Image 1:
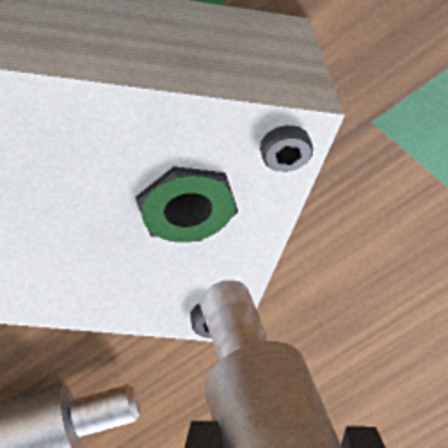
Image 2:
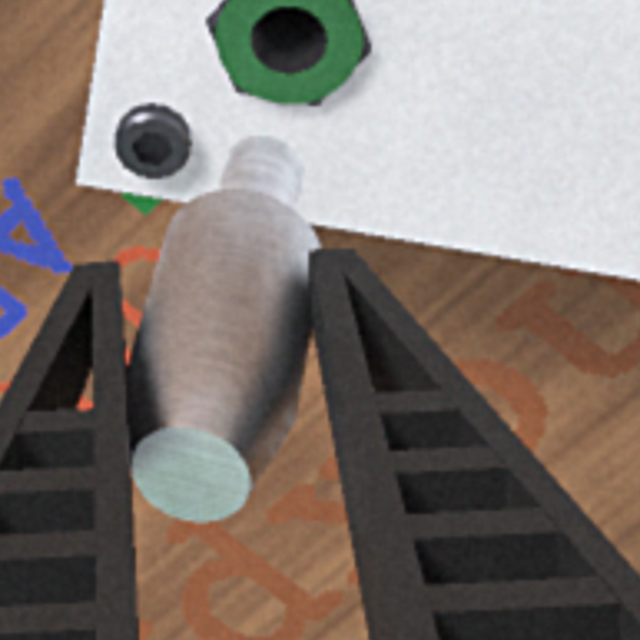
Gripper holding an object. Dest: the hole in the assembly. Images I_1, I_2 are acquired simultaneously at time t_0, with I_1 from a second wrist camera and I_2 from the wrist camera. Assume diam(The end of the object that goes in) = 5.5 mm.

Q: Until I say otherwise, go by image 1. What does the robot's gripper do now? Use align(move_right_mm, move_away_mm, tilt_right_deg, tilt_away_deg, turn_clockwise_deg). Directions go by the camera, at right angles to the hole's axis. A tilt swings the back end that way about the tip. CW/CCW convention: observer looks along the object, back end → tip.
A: align(-2.2, 1.8, -8, 1, 0)
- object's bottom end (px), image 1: (222, 292)
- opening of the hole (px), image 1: (188, 210)
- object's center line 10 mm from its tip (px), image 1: (251, 370)
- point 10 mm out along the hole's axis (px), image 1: (199, 277)
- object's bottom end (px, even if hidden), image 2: (266, 161)
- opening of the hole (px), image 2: (288, 40)
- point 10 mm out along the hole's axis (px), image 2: (289, 105)
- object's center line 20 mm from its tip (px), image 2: (222, 343)
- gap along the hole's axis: 14.0 mm
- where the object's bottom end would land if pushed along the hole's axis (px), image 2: (267, 65)
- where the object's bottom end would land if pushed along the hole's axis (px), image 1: (204, 196)
